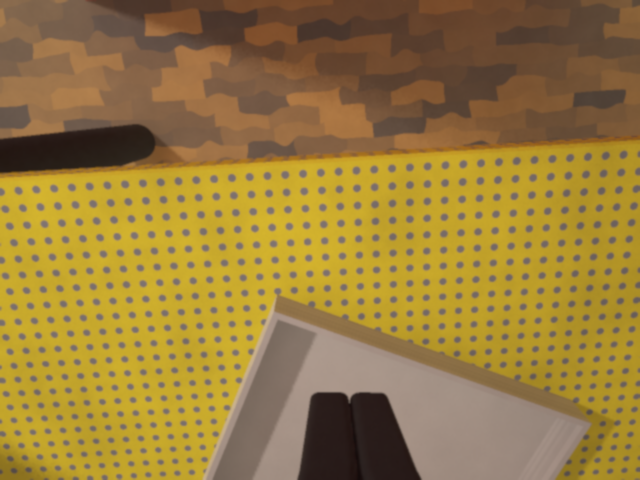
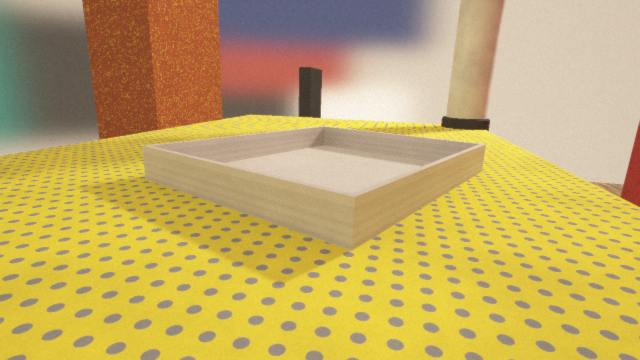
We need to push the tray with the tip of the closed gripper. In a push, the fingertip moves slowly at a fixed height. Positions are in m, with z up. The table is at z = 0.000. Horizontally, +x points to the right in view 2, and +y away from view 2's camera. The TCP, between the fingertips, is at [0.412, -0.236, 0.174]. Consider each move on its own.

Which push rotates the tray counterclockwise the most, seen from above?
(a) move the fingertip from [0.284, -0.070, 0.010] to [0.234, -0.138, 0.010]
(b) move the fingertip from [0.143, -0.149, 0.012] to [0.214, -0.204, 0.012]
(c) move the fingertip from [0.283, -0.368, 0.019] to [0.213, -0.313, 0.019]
(a)

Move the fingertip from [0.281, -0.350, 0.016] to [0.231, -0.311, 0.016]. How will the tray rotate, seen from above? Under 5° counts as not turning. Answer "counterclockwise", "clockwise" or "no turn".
clockwise

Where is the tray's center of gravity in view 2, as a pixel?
[331, 167]

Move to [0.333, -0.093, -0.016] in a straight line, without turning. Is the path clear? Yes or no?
No

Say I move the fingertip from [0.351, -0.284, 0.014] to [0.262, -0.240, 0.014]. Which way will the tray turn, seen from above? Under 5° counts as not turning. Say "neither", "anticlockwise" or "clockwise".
neither

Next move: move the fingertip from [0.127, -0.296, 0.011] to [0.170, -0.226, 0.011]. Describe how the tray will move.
It slides, and turns clockwise by about 15° (seen from above).

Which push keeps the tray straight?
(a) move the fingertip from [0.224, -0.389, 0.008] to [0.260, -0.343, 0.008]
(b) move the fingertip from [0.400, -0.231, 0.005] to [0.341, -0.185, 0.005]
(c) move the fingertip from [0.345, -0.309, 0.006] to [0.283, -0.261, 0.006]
(c)
